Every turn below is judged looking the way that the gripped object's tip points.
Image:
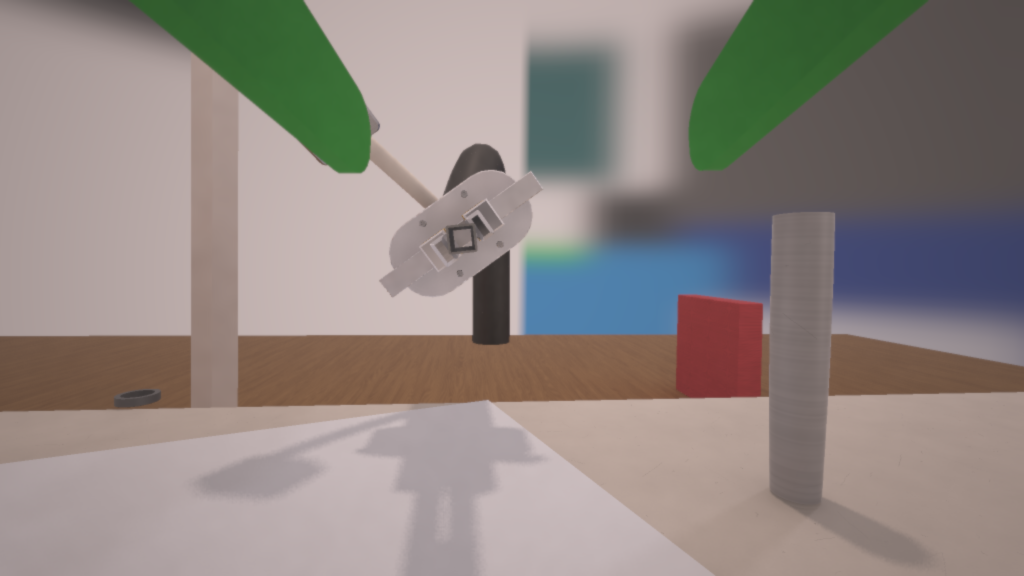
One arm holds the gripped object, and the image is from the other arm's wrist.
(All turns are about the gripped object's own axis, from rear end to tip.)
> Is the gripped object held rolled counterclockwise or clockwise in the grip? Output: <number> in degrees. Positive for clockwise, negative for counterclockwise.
-30

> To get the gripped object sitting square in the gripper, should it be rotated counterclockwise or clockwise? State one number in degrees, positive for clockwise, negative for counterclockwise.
30
